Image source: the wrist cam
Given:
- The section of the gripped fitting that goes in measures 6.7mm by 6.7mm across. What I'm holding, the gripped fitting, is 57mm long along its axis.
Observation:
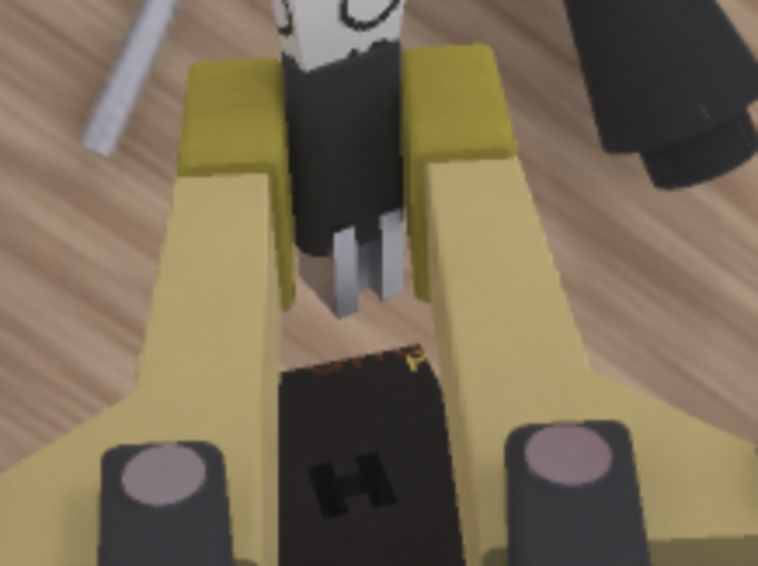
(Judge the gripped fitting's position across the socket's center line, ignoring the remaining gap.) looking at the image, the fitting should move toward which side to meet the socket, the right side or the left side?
the left side

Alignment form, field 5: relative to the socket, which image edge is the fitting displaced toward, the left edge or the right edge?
Right edge

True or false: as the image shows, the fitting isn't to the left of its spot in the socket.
True

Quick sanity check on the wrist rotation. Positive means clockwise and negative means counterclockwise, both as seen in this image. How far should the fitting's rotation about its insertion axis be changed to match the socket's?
15.9°

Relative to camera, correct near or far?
Near

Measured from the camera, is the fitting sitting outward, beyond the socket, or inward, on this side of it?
Outward

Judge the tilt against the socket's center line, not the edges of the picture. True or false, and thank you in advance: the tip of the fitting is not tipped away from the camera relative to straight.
False

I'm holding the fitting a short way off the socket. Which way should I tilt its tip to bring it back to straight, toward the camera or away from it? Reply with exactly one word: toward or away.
toward

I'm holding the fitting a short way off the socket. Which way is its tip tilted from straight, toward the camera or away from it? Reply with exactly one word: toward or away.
away

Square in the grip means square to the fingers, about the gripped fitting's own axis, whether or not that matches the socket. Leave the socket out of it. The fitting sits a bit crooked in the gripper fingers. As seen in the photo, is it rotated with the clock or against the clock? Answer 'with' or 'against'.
against
